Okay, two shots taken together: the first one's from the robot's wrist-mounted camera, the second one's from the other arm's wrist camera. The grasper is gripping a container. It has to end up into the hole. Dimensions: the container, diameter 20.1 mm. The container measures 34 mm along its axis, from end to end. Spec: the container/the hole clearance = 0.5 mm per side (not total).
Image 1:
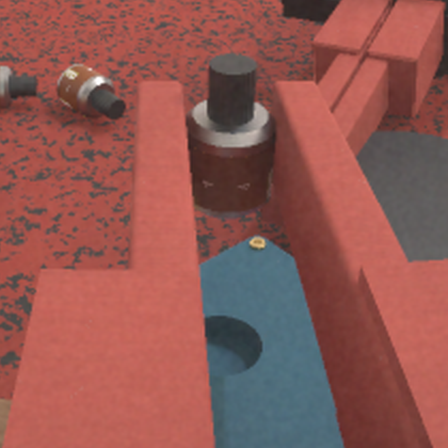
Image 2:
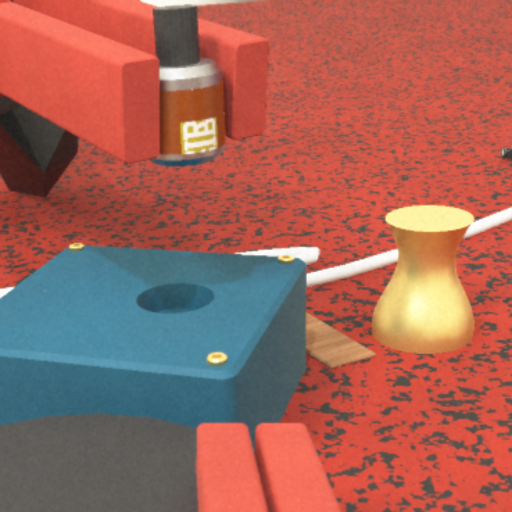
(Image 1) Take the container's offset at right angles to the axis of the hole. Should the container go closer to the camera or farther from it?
Closer
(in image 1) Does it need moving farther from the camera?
No.
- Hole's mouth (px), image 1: (219, 344)
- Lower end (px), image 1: (225, 197)
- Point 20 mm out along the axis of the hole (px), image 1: (224, 286)
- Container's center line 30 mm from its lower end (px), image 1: (232, 80)
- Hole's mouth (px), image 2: (175, 297)
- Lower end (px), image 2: (184, 158)
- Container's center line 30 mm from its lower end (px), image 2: (175, 25)
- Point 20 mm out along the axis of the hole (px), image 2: (170, 226)
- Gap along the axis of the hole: 0.0391 m
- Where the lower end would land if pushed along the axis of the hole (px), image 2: (193, 307)
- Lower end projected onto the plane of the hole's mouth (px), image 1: (217, 319)
